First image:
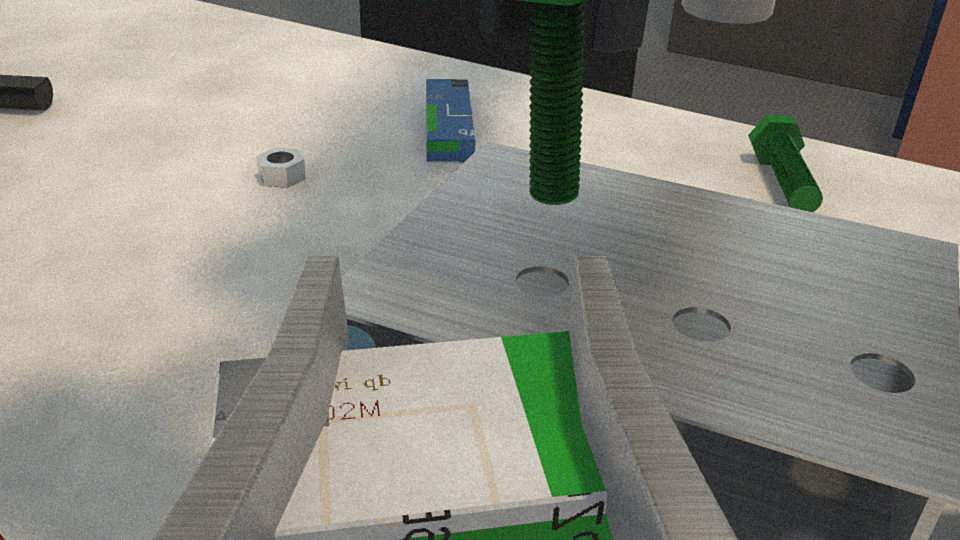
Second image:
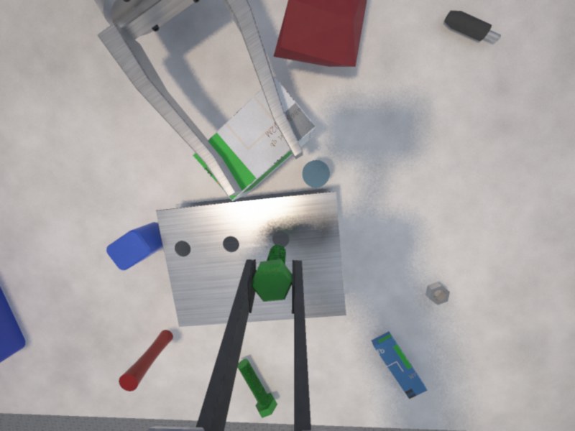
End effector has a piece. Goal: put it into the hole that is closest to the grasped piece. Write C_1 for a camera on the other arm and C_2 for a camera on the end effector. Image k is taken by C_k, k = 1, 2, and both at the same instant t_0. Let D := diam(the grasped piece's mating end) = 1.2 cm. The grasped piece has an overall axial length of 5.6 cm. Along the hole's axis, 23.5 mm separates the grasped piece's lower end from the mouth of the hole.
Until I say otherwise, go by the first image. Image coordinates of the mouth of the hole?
[542, 281]
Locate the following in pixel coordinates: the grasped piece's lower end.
[554, 193]
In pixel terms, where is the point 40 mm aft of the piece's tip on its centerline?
[557, 26]
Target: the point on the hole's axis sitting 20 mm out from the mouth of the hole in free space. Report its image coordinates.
[547, 211]
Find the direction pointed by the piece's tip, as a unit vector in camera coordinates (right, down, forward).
[0.03, 0.82, 0.57]
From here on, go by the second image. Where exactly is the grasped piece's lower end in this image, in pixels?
[277, 252]
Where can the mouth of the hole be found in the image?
[280, 239]
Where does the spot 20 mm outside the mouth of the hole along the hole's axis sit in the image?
[278, 247]
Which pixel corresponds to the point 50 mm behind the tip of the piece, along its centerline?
[272, 279]
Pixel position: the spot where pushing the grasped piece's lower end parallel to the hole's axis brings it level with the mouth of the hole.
[280, 243]
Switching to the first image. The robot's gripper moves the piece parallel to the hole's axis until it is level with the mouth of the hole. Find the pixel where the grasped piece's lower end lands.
[547, 275]
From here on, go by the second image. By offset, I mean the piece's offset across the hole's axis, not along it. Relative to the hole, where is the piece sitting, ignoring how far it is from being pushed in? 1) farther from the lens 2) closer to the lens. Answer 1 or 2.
1
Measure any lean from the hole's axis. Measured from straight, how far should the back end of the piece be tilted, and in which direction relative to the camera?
2.9°, away from the camera
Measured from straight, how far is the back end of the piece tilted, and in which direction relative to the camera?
2.9°, toward the camera
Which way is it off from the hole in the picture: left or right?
Right
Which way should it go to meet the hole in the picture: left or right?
Left
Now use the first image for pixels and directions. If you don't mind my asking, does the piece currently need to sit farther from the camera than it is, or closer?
closer
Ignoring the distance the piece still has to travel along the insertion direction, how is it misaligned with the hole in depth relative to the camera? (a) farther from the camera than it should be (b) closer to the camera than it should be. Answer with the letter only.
a
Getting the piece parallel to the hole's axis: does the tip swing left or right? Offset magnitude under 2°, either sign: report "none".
left
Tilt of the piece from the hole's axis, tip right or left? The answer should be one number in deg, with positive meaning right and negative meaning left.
+3.3
